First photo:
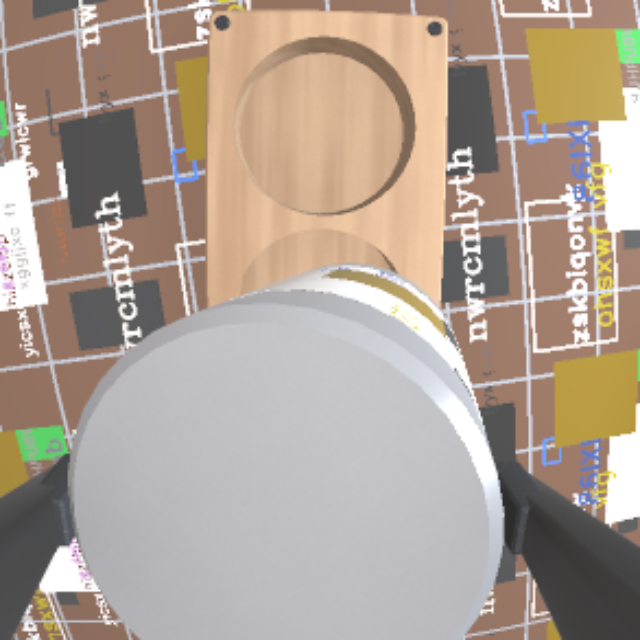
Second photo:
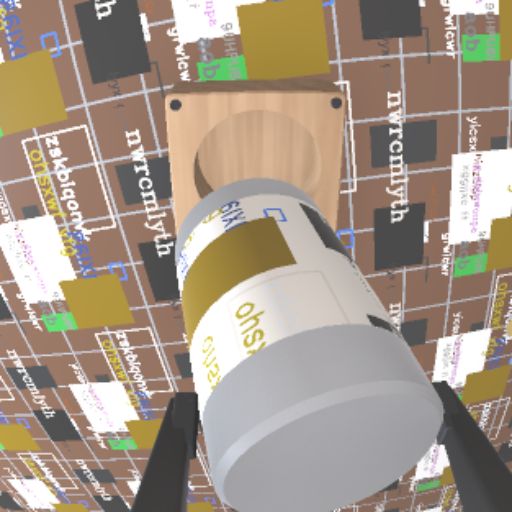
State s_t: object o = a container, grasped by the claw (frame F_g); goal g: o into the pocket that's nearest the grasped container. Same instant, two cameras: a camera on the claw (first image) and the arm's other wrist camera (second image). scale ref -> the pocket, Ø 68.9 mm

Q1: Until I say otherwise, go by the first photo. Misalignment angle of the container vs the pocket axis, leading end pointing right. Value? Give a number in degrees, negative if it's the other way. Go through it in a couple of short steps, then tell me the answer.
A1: Leading end at (351, 372)
50 mm back along its center line: (323, 428)
If it were straight, that would be at (370, 443)
The difference has a component of 46.6 px left
At about 5.06 px/mm, that's 46.6 / 5.06 = 9.2 mm
Its tail end leans asin(9.2 / 50) = 11° that way, so its leading end points right
=> 11
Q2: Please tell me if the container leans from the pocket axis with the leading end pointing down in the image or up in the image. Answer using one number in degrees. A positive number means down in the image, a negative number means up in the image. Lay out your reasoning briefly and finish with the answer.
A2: Leading end at (351, 372)
50 mm back along its center line: (323, 428)
If it were straight, that would be at (370, 443)
The difference has a component of 14.7 px up in the image
At about 4.7 px/mm, that's 14.7 / 4.7 = 3.1 mm
Its tail end leans asin(3.1 / 50) = 4° that way, so its leading end points down in the image
=> 4
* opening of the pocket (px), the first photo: (321, 318)
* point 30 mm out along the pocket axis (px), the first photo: (323, 335)
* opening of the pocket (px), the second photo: (258, 173)
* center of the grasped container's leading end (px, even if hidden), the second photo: (251, 245)
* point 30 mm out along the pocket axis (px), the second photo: (261, 196)
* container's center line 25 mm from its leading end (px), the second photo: (266, 284)
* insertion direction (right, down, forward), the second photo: [-0.02, -0.51, 0.86]
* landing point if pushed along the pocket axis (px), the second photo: (247, 173)
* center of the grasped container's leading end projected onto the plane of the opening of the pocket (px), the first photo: (336, 318)
